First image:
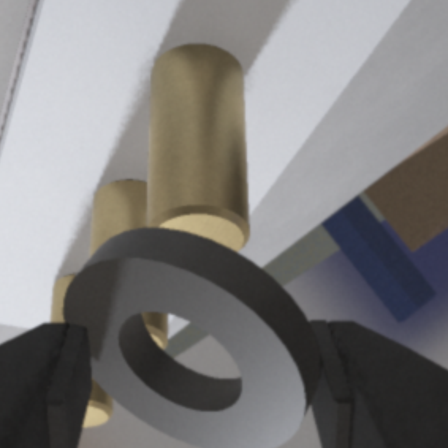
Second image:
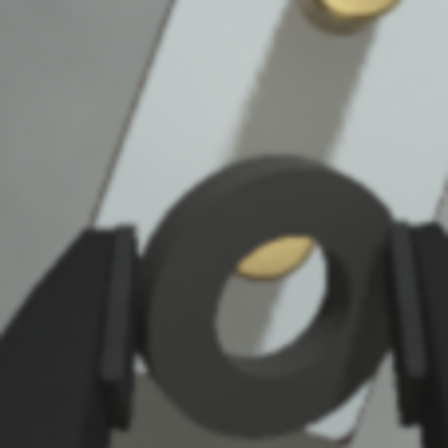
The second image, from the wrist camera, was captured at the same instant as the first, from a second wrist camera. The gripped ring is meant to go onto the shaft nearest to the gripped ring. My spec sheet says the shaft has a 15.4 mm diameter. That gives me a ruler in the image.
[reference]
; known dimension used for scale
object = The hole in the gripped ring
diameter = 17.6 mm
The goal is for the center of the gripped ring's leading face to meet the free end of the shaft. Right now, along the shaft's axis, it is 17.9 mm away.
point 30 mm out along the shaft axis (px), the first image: (199, 433)
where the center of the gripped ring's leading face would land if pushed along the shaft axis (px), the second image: (261, 269)
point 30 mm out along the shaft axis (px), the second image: (263, 254)
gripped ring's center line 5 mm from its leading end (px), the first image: (183, 357)
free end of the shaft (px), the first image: (198, 240)
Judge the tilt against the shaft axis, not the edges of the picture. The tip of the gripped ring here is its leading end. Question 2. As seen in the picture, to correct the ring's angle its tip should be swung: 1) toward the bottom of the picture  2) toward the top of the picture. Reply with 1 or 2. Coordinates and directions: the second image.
1
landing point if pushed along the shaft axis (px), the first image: (199, 218)
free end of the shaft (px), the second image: (262, 227)
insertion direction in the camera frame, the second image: [-0.01, 0.02, 1.00]
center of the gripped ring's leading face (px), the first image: (200, 331)
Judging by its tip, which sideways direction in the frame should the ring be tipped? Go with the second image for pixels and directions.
Right
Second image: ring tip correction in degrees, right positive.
26
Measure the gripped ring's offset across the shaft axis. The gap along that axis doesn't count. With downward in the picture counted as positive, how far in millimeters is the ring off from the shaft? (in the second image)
+5.8 mm
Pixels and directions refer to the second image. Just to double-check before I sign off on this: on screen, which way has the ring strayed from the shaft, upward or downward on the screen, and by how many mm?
Downward, 5.8 mm
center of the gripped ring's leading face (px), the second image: (261, 289)
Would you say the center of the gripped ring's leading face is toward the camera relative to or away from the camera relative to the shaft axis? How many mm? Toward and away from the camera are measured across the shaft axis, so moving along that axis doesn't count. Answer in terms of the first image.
toward, 5.8 mm
